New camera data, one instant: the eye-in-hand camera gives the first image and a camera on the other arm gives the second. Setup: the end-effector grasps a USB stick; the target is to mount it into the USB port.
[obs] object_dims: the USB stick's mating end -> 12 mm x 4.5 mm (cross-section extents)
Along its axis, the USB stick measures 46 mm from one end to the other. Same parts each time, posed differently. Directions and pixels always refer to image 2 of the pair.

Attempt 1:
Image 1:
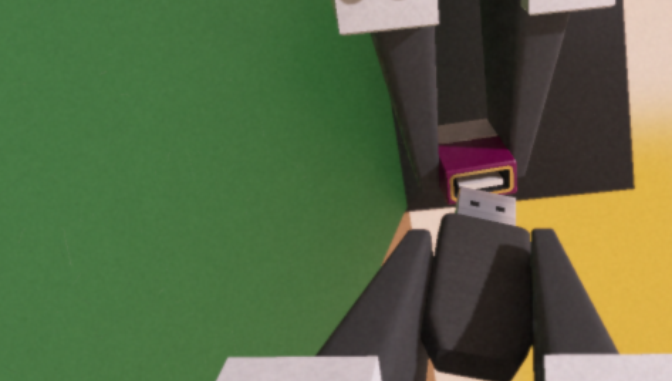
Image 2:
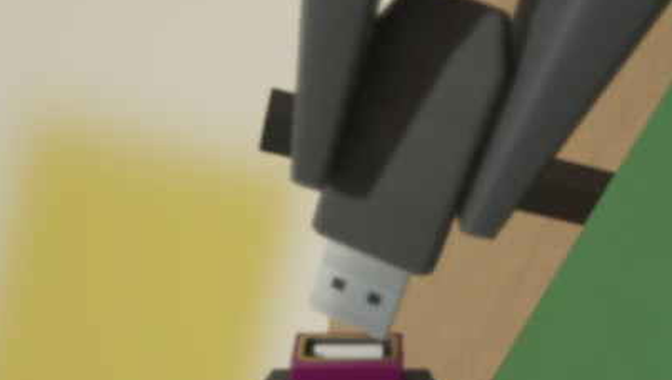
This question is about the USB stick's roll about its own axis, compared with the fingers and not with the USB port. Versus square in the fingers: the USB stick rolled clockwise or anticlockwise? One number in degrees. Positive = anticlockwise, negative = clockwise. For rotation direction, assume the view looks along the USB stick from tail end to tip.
-15
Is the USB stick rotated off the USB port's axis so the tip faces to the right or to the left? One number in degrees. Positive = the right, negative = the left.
-18
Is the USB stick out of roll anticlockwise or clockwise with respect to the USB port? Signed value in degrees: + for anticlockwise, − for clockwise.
-15
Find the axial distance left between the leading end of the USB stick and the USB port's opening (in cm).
0.37 cm

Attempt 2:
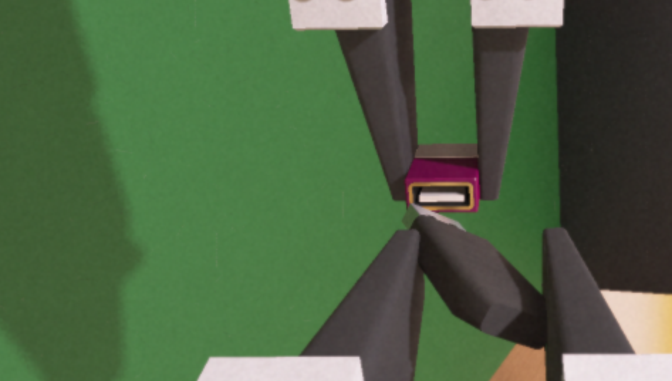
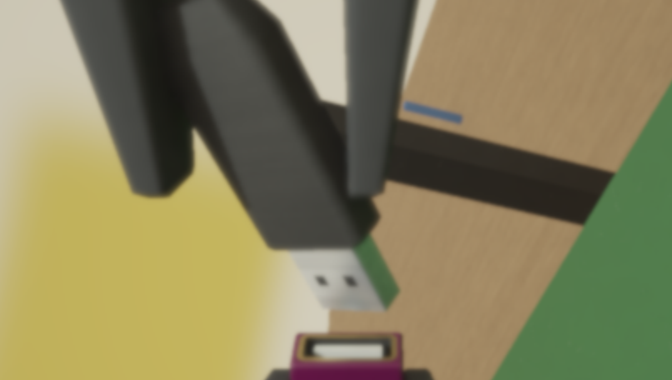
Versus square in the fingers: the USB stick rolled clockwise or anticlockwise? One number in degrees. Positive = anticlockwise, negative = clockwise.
-31
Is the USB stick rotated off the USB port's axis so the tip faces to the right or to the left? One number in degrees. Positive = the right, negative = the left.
24
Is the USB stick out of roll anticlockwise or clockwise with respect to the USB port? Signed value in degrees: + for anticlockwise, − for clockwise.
-32
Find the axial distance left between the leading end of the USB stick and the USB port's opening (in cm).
0.57 cm

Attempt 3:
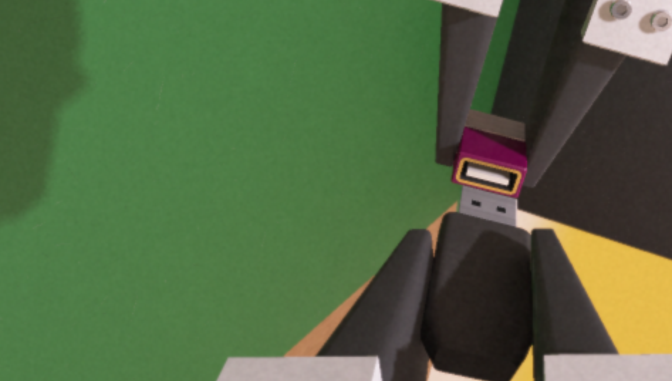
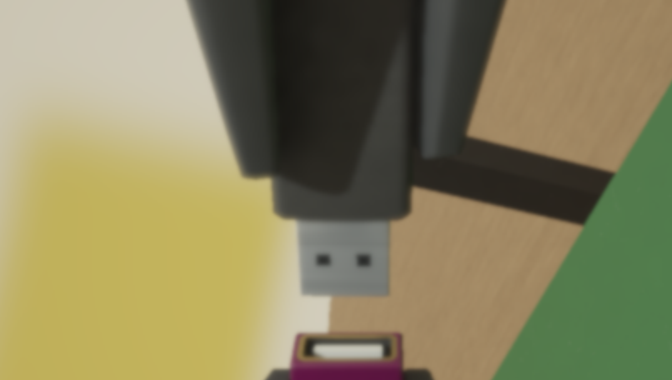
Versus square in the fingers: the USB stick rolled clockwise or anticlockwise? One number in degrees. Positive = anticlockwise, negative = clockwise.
-17
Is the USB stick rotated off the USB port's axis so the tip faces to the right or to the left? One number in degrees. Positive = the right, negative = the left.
0
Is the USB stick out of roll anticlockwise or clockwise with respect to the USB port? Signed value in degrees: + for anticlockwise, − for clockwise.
0
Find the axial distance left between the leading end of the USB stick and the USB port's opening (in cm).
0.97 cm
